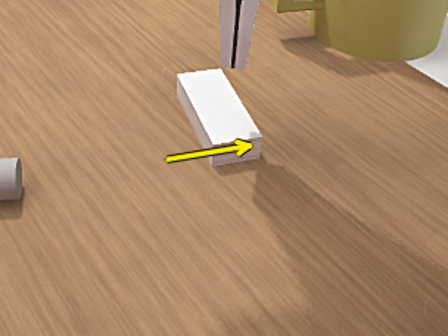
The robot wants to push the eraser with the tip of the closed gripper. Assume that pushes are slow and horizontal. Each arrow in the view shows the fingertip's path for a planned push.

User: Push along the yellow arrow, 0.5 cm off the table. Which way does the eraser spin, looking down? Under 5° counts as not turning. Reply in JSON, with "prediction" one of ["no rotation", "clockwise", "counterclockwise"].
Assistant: {"prediction": "counterclockwise"}
